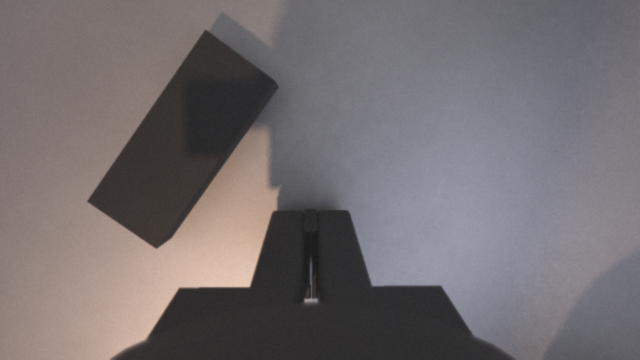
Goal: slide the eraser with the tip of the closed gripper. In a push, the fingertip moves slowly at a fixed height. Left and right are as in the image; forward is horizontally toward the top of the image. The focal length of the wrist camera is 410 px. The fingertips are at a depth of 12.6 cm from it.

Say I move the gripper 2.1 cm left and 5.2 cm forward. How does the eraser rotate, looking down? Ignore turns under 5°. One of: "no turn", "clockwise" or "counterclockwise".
counterclockwise
